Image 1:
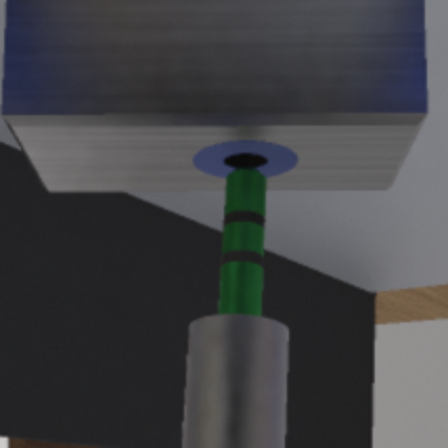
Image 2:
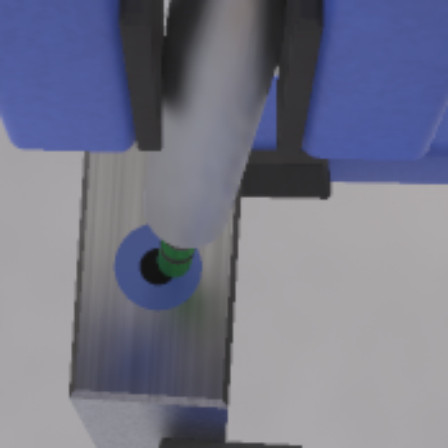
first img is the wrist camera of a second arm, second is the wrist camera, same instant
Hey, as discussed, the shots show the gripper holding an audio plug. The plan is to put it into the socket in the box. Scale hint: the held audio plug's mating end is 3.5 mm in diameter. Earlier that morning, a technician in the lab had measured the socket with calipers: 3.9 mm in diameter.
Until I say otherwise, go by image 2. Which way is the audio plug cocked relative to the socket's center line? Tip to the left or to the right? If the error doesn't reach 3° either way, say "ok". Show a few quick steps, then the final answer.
Tip at (173, 262)
30 mm back along its center line: (206, 118)
If it were straight, that would be at (161, 132)
The difference has a component of 45.5 px to the right
At about 12.78 px/mm, that's 45.5 / 12.78 = 3.6 mm
Its rear end leans asin(3.6 / 30) = 7° that way, so its tip points to the left
Answer: left
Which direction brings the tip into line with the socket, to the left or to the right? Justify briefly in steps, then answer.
Tip at (173, 262), socket at (158, 266)
Gap along the axis ≈ 1.8 mm
Pushed straight in, it lands at (174, 268)
Its miss has a component of 16.1 px to the right
Scale that way ≈ 9.47 px/mm
Offset = 16.1 / 9.47 = 1.7 mm
Answer: left
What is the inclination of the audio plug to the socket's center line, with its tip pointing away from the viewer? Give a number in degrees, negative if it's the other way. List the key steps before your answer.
Tip at (173, 262)
30 mm back along its center line: (206, 118)
If it were straight, that would be at (161, 132)
The difference has a component of 10.7 px away from the viewer
At about 12.77 px/mm, that's 10.7 / 12.77 = 0.8 mm
Its rear end leans asin(0.8 / 30) = 2° that way, so its tip points toward the viewer
Answer: -2
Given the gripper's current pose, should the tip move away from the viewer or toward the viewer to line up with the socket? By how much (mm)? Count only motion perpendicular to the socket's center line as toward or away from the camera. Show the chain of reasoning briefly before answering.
Image 2: tip at (173, 262), socket at (158, 266)
Image 1: tip at (246, 173), socket at (245, 160)
Let g be the gap along the axis, d the offset away from image 2's camera, and s the offset to the right in image 2
s ≈ 1.7 mm
In image 2 it looks 0.2 mm out along the axis: 0.32 g + 0.95 d - 0.02 s = 0.2
In image 1 it looks 1.1 mm out along the axis: 0.93 g + 0.06 d - 0.35 s = 1.1
Solving: g = 1.8 mm, d = -0.4 mm
Answer: 0.4 mm away
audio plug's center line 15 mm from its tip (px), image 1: (238, 341)
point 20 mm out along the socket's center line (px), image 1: (246, 387)
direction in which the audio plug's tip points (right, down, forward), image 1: [0.05, -0.96, 0.27]
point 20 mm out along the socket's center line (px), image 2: (147, 190)
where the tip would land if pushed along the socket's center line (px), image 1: (246, 153)
